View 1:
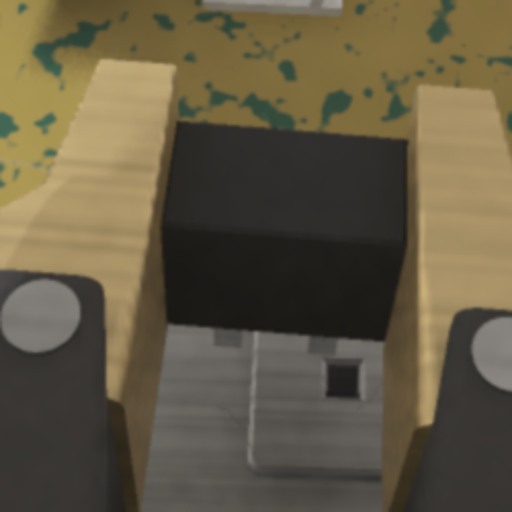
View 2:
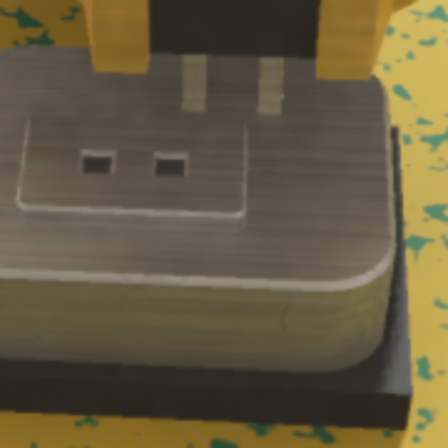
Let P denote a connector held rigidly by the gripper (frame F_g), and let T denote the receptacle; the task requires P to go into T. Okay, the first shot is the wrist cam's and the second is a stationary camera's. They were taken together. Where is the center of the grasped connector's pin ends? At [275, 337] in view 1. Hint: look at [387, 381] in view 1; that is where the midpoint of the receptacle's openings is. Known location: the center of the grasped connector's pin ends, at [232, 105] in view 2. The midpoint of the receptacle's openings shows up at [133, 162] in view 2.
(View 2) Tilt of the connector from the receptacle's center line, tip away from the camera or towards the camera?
Away
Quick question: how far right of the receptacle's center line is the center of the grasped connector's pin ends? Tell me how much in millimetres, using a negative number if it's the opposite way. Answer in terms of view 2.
10.2
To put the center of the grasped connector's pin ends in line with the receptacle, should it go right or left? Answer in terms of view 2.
Left
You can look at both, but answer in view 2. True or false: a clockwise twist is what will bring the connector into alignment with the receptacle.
False
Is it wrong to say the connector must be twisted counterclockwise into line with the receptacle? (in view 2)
No
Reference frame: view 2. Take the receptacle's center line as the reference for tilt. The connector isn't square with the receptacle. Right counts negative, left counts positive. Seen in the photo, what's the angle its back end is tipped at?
1.8°
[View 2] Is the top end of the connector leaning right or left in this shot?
Left.
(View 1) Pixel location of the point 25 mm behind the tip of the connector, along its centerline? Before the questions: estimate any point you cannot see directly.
[288, 179]
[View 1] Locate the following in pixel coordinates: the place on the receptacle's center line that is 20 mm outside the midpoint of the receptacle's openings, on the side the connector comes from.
[406, 286]
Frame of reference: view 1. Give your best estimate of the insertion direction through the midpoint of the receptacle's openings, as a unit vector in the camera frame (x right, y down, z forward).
[-0.02, 0.60, 0.80]
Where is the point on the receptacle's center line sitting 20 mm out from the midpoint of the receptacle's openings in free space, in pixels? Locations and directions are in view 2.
[138, 5]
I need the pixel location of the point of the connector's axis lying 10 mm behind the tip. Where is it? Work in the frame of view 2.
[234, 28]
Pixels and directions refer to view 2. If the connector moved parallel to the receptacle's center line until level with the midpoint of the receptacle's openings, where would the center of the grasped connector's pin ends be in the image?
[227, 168]
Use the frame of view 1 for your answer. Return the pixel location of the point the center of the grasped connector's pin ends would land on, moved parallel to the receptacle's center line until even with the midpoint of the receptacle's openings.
[275, 373]
